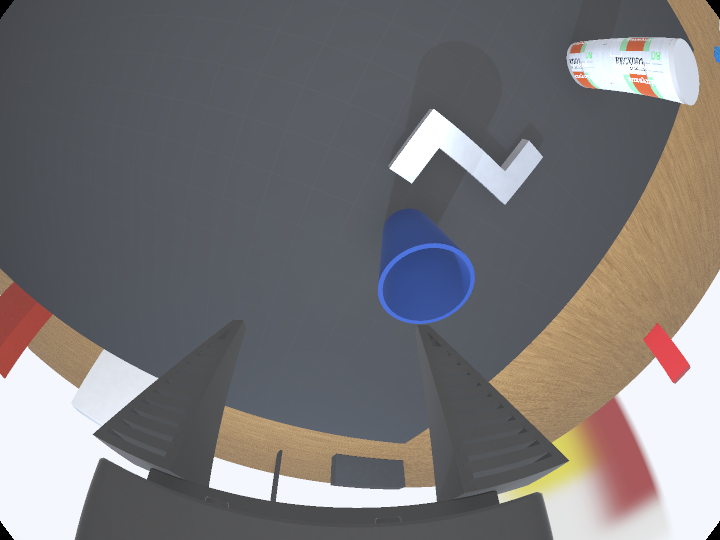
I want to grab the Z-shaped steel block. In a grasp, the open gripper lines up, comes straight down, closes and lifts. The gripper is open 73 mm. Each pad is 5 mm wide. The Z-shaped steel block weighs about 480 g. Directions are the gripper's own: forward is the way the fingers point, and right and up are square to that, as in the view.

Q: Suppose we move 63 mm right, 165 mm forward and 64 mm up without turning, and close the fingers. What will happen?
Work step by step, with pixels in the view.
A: Open fingertips: [375, 130] and [456, 138]
Their height above the table: 7 mm
Way in: a finger hits the Z-shaped steel block at [463, 136].
Answer: A finger hits the Z-shaped steel block on the way in.

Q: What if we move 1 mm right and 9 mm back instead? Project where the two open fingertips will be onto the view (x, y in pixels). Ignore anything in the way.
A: [240, 339] and [421, 345]

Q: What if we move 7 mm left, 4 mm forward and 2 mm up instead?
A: [233, 315] and [400, 320]

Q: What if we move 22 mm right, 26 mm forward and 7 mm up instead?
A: [301, 278] and [451, 280]

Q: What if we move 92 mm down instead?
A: [282, 419] and [391, 423]

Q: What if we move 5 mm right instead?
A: [255, 325] and [427, 328]

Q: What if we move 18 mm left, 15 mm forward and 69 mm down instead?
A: [254, 381] and [366, 387]

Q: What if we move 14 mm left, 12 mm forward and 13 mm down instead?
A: [233, 324] and [379, 330]

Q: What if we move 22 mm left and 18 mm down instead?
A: [215, 347] and [363, 356]
